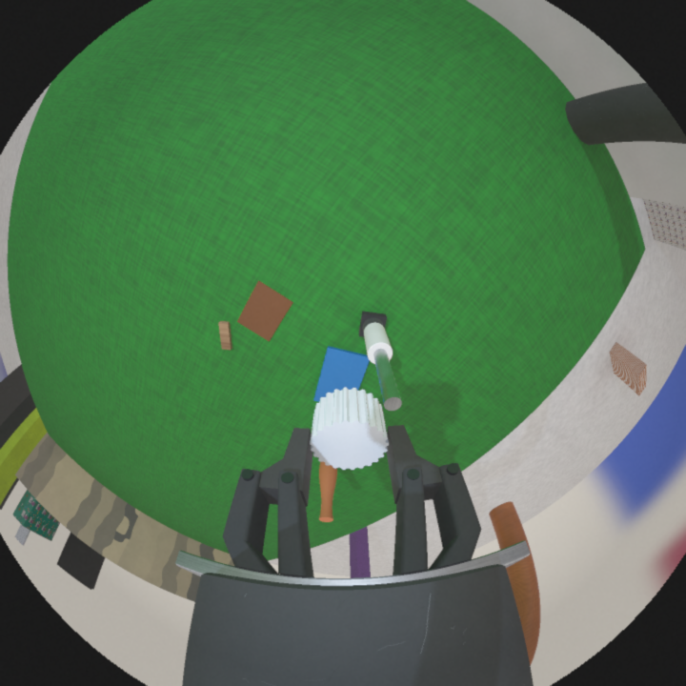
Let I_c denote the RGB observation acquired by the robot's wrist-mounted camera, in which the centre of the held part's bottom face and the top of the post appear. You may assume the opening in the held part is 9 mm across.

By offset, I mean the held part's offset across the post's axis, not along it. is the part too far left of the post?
yes
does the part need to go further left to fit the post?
no
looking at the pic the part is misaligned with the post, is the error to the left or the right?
to the left
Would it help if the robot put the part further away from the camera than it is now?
No
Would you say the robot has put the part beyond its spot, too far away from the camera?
Yes
